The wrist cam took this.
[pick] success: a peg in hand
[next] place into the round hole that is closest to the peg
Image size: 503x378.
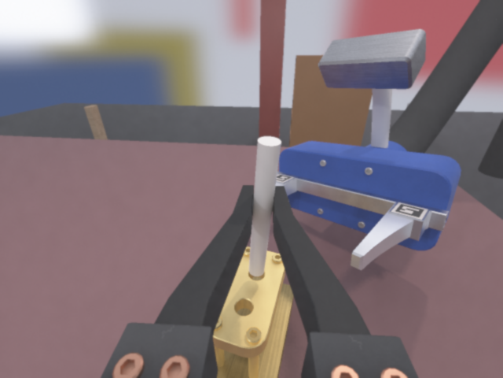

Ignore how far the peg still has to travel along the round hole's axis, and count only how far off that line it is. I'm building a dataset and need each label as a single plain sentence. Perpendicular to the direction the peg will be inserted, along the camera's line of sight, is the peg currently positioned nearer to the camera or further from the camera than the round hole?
It is positioned nearer to the camera.
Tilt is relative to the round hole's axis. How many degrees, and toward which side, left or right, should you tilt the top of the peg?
3 degrees, left
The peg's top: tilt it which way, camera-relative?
Away from the camera.
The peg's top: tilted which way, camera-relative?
Toward the camera.
